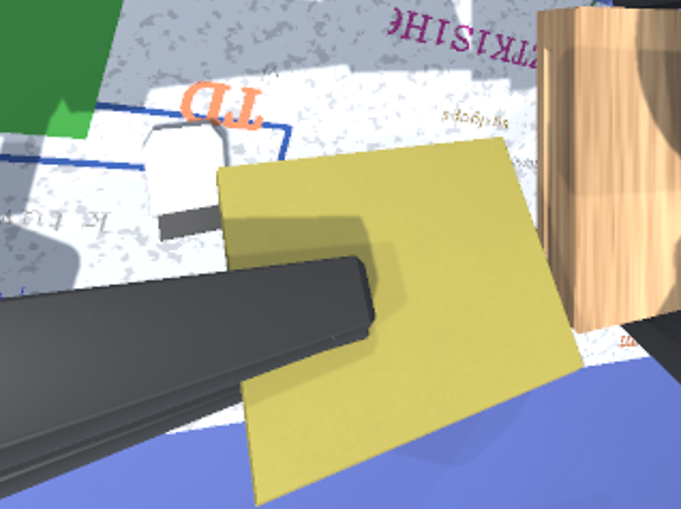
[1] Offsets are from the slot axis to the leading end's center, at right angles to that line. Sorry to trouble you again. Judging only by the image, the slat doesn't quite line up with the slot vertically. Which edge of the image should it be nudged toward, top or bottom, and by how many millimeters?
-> Top, 15.4 mm

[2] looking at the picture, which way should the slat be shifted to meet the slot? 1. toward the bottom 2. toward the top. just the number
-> 2

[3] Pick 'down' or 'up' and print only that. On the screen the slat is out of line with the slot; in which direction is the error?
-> down

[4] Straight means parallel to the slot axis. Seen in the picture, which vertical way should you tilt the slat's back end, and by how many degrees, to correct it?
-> Up, 4°

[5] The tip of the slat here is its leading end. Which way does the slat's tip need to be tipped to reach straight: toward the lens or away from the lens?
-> Toward the lens, by 13°.

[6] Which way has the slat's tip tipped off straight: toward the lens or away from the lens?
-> Away from the lens, by 13°.

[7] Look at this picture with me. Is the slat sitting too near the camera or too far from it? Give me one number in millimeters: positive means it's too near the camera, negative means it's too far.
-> +8.1 mm

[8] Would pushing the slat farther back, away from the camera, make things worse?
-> No

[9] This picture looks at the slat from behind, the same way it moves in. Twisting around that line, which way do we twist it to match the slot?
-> Clockwise.

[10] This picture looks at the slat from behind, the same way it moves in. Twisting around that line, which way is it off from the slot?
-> Counterclockwise.

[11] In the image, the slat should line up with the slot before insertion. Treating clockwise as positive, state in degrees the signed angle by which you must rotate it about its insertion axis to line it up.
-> +39°
